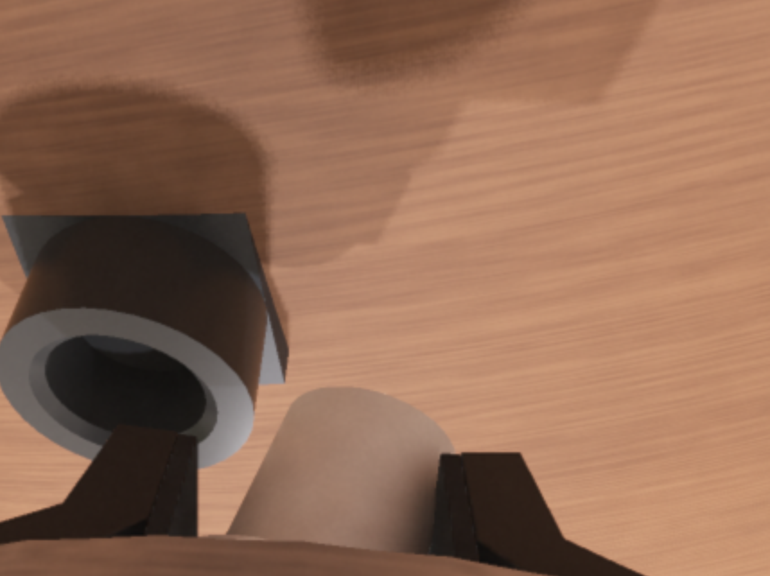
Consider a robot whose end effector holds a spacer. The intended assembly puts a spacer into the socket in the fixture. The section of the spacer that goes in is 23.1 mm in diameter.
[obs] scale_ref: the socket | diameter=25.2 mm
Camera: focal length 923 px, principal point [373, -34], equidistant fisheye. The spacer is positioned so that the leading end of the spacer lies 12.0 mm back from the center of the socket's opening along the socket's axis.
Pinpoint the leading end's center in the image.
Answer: [369, 444]
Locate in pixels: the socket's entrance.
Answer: [121, 399]
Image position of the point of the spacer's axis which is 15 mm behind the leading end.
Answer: [333, 535]
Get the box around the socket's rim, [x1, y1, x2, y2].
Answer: [41, 344, 204, 447]
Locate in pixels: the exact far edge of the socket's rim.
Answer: [121, 444]
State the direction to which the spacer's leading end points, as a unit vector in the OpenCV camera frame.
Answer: [0.29, -0.39, 0.88]
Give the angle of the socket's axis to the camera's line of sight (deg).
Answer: 54°
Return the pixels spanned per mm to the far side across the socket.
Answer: 3.9
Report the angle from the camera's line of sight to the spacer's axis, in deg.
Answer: 55°
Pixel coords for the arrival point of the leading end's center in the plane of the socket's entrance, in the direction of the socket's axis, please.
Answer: [371, 376]
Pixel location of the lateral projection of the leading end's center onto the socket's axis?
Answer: [104, 462]
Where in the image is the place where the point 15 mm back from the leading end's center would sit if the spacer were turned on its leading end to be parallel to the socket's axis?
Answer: [367, 540]
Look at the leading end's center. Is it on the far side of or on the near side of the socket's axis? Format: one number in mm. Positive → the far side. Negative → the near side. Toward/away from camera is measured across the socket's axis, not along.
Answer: -15.4
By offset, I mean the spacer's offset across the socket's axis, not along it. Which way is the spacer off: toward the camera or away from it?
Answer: Toward the camera, 15.4 mm.
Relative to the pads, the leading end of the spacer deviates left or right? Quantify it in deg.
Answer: right, 16°
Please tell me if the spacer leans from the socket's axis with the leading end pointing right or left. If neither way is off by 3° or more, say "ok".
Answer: right
